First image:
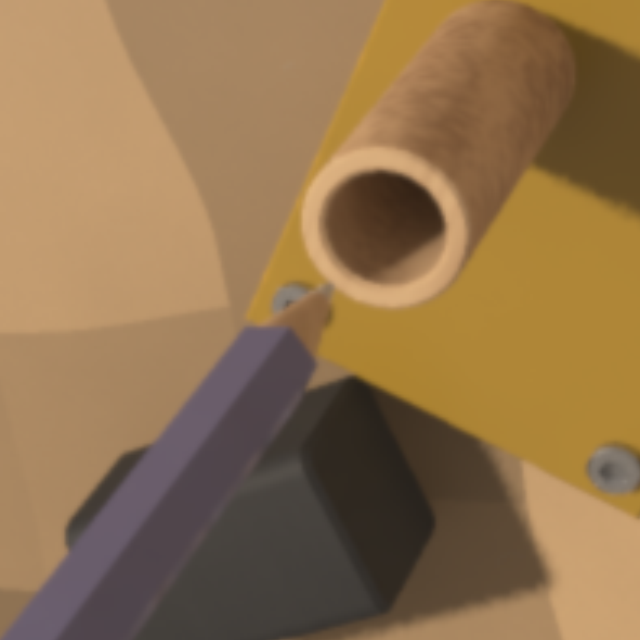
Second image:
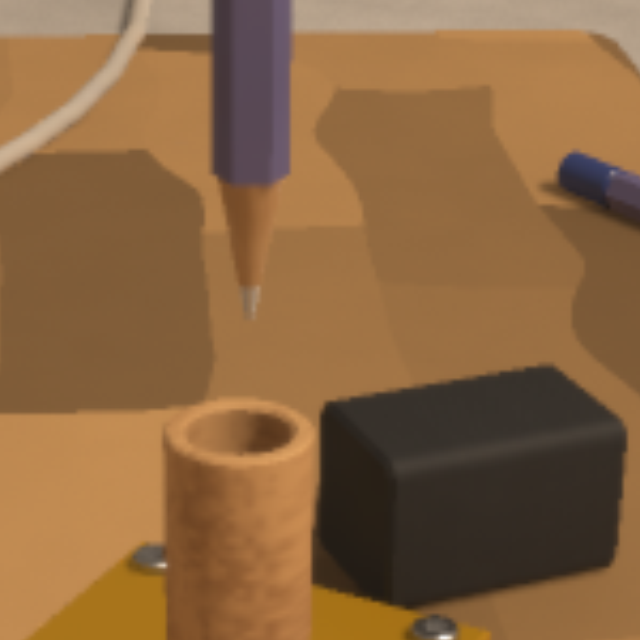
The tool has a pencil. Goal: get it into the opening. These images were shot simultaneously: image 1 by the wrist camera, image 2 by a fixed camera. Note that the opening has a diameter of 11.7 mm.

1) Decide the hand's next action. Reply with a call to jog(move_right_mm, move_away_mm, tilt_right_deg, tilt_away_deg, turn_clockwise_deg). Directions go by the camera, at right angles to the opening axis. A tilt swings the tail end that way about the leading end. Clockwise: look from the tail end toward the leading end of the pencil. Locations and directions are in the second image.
jog(-1.1, 0.2, 0, 0, 0)
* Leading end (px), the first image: (330, 285)
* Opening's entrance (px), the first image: (384, 230)
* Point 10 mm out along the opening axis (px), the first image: (352, 274)
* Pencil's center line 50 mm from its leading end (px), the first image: (122, 566)
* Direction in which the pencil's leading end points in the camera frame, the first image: [0.45, -0.49, 0.75]
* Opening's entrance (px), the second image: (238, 429)
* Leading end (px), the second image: (249, 318)
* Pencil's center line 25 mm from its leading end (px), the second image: (250, 86)
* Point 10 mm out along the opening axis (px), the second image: (239, 343)
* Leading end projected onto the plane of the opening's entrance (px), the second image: (249, 430)
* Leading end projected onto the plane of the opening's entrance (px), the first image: (372, 228)
